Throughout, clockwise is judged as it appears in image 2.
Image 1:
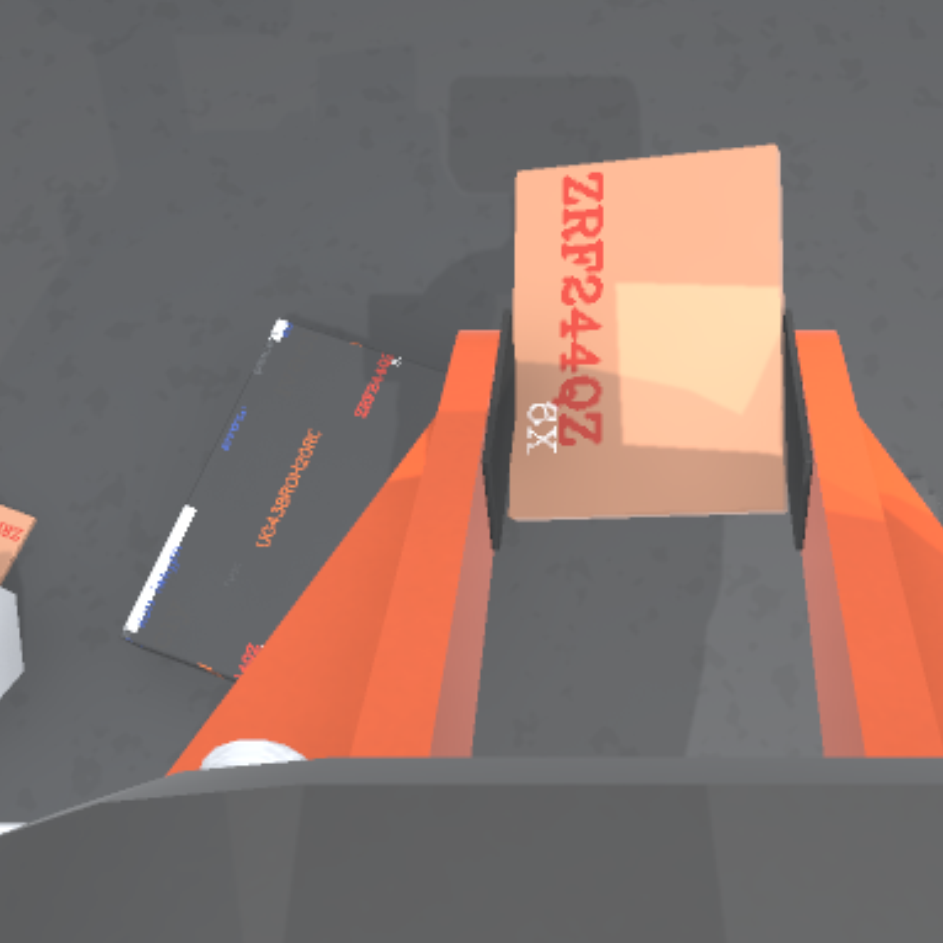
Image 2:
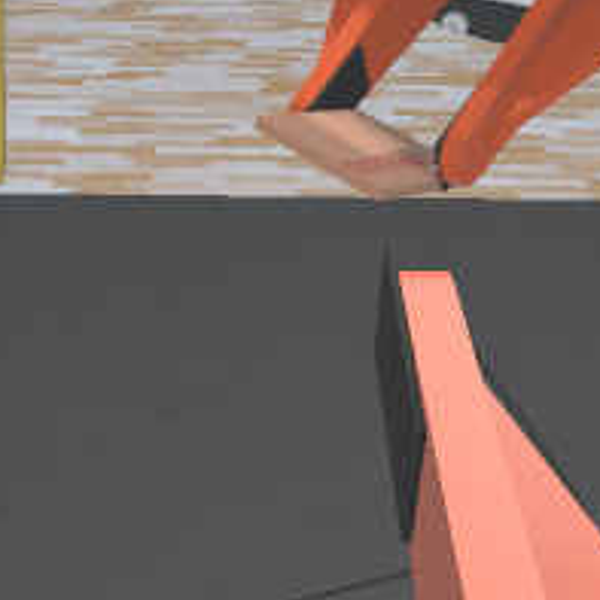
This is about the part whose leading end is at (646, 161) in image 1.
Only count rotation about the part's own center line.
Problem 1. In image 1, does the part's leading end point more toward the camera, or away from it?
Away
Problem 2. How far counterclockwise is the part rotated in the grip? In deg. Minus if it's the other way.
-15
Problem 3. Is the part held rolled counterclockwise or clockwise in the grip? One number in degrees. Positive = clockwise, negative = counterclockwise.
+15
